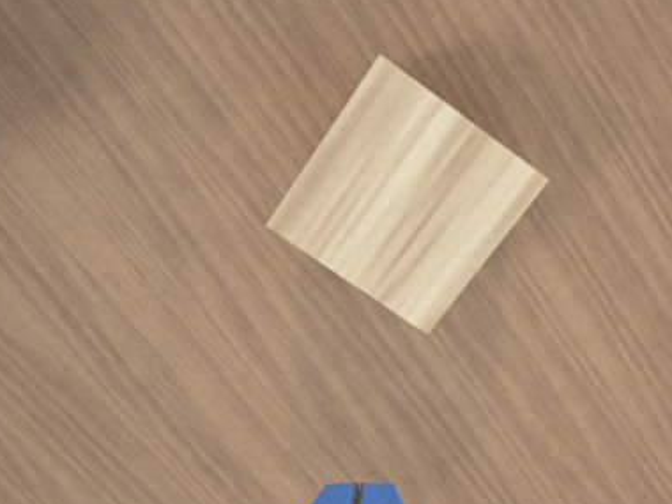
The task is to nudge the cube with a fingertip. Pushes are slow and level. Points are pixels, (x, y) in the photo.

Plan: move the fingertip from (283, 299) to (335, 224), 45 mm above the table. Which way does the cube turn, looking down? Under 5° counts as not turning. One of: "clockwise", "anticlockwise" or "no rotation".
clockwise

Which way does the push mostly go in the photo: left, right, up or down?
up
